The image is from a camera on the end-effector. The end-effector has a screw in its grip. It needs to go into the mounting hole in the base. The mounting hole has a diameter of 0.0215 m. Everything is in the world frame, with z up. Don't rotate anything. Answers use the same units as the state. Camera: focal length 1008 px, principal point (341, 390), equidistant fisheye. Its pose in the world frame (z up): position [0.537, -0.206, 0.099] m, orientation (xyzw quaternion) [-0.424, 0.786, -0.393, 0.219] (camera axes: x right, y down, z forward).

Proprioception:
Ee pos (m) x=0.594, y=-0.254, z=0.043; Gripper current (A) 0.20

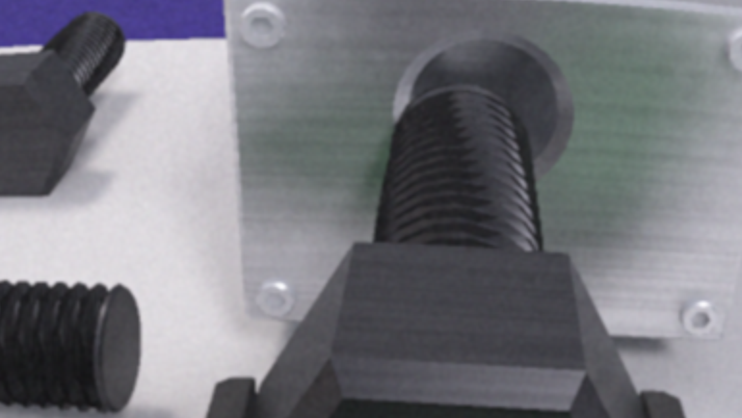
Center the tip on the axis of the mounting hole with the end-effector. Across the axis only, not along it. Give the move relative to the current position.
x=-0.002, y=-0.003, z=0.004
